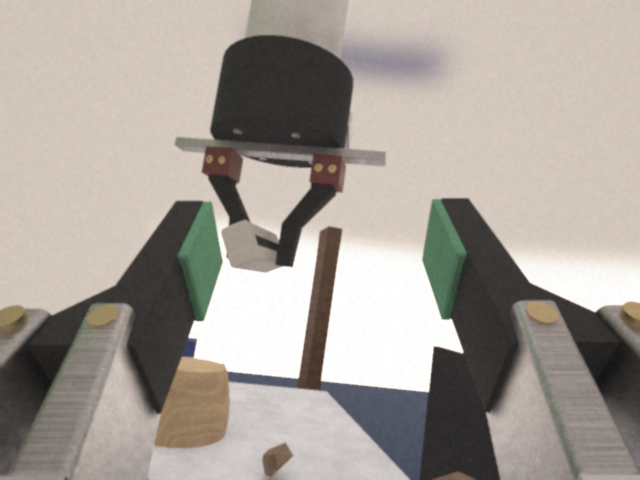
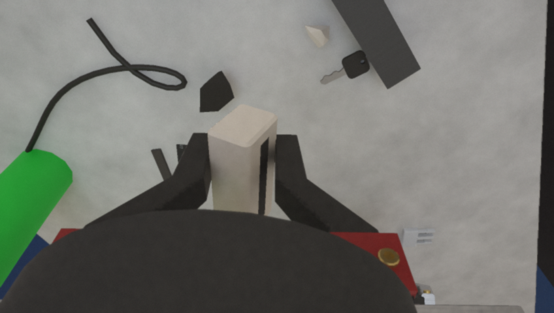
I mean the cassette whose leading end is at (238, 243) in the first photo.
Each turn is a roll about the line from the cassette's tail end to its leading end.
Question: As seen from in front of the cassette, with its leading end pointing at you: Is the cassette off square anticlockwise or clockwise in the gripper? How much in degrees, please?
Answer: 26 degrees anticlockwise
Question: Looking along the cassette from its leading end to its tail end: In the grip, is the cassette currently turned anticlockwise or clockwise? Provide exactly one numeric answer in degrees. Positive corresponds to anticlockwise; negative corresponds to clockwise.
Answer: 26
